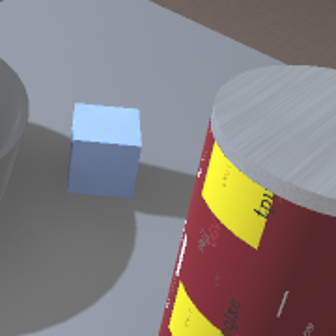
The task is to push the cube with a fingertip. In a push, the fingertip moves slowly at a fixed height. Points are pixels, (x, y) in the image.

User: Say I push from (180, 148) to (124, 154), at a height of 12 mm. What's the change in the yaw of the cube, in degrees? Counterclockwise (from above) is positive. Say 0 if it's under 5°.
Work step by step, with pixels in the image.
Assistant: In the image, it goes mostly left.
The center of mass is at (103, 150). Projected to the push's height, it's at (102, 156).
The push's line passes through the center of mass.
Pushing left, through the center of mass, slides it with almost no turn.
Answer: 0
